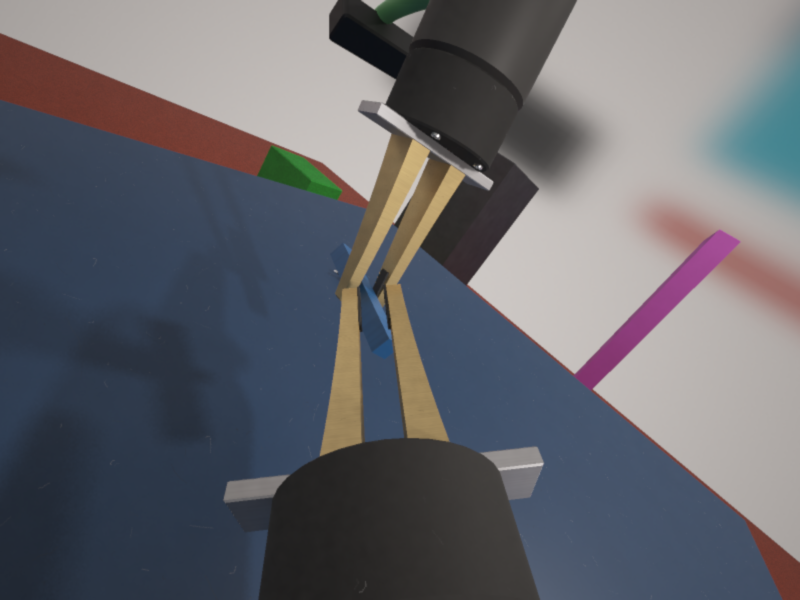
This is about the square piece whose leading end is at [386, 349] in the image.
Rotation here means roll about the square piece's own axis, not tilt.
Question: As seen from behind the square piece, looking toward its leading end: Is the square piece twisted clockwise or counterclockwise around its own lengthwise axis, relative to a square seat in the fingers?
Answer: Counterclockwise
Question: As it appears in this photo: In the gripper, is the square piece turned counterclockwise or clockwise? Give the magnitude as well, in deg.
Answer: Clockwise, 17.1°
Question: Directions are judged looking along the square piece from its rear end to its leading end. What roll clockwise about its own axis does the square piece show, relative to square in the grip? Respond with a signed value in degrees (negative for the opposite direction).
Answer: -17.1
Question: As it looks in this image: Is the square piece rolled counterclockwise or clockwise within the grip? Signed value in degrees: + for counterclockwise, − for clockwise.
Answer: -17.1
